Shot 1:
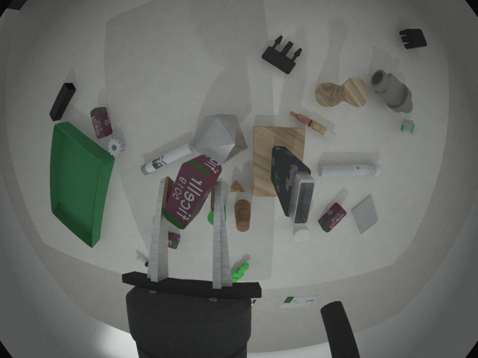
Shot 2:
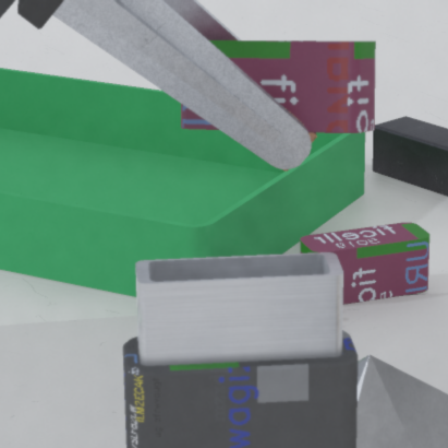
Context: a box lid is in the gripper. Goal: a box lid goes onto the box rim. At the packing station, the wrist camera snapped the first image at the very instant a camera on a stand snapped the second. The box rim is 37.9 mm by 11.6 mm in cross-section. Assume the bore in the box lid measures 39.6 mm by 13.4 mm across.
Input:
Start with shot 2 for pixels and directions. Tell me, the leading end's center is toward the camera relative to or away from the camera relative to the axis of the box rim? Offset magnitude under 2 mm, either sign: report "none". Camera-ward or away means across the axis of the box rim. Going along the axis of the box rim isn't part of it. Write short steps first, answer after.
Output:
Shot 2: leading end at (276, 129), box rim at (238, 267)
Shot 1: leading end at (198, 186), box rim at (303, 204)
Let g be the gap along the axis, d the offset away from shot 2's camera, and s the offset to the right in shot 2
s ≈ 7.8 mm
In shot 2 it looks 30.7 mm out along the axis: 0.93 g + 0.37 d = 30.7
In shot 1 it looks -42.0 mm out along the axis: 0.58 g - 0.54 d - 0.6 s = -42.0
Solving: g = 3.9 mm, d = 73.3 mm
Answer: Away
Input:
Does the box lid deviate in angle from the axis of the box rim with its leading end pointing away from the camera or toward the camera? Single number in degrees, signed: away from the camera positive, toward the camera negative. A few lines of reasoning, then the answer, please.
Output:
If it were straight, the box lid would be seen about 73° from end-on
It's seen about 87° from end-on
Its rear end leans 87 - 73 = 14° away from the camera, so its leading end points toward the camera
Answer: -14
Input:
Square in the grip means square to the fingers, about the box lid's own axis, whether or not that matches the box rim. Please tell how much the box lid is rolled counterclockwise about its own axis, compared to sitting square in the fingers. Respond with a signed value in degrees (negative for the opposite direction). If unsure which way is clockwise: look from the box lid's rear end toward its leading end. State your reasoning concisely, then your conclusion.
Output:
Across its leading end, its midline runs from (190, 127) to (367, 132)
Square in the fingers, that would run from (181, 129) to (371, 129)
So it's rolled about 30° clockwise
Answer: -30
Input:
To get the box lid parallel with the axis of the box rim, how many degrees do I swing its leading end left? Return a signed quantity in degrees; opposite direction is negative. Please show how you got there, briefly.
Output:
Leading end at (276, 129)
10 mm back along its center line: (277, 84)
If it were straight, that would be at (276, 86)
The difference has a component of 0.5 px right
At about 4.51 px/mm, that's 0.5 / 4.51 = 0.1 mm
Its rear end leans asin(0.1 / 10) = 1° that way, so its leading end points left
Answer: -1
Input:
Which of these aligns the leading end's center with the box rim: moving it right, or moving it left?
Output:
Left
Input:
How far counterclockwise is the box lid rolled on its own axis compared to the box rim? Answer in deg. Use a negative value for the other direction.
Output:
-29
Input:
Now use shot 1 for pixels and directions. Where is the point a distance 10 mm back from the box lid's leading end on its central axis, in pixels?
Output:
(191, 192)
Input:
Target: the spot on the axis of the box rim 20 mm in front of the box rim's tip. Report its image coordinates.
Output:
(313, 220)
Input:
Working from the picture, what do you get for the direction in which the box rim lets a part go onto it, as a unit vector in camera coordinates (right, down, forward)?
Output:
[0.01, -0.37, 0.93]
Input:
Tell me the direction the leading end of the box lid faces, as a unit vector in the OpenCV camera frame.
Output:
[0.26, -0.32, 0.91]
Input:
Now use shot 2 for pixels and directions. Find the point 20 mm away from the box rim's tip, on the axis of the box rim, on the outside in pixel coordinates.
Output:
(237, 164)
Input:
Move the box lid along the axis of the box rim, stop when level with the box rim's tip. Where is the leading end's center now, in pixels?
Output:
(276, 146)
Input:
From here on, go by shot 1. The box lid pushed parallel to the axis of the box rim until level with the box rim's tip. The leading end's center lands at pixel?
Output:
(200, 184)
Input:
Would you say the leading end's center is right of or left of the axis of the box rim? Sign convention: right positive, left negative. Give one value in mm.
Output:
-68.0
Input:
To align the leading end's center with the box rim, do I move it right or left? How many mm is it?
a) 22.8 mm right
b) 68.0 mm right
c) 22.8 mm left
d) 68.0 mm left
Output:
b
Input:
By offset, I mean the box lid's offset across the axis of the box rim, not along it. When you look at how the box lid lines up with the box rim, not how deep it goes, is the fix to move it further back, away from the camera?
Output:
Yes
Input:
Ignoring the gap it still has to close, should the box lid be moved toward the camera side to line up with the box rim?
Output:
No
